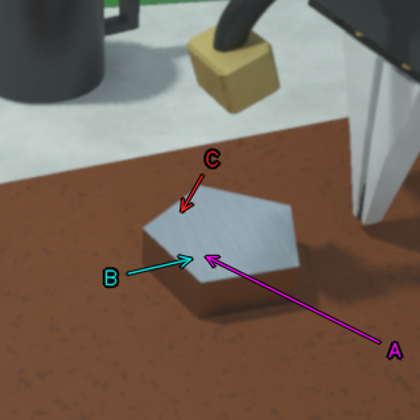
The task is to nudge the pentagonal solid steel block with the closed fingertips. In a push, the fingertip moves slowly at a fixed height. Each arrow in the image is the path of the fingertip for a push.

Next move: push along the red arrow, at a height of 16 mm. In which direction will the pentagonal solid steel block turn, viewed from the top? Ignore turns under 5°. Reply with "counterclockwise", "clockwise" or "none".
counterclockwise
